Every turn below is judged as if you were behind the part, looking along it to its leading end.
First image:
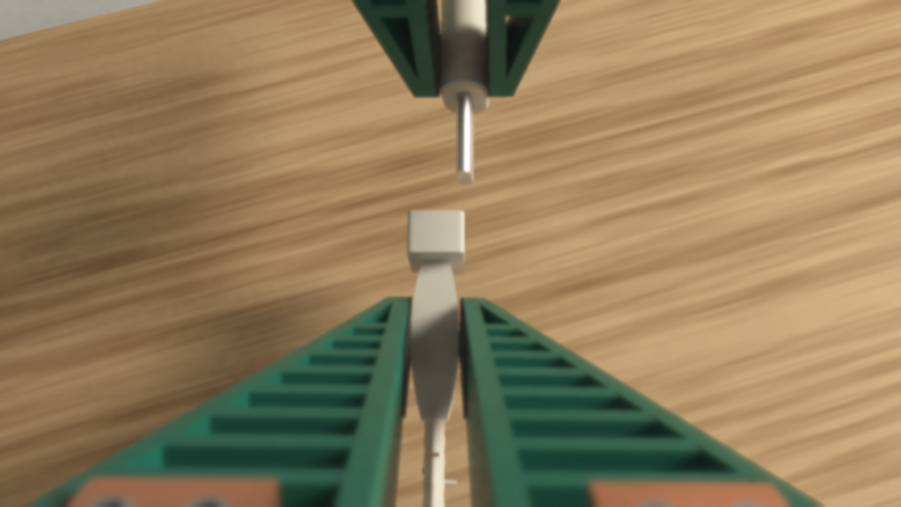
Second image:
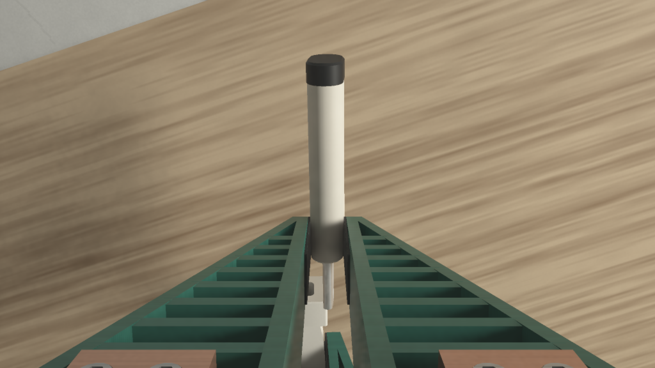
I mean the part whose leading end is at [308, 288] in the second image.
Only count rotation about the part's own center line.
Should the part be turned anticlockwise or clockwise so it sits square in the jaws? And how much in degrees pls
clockwise, 2°
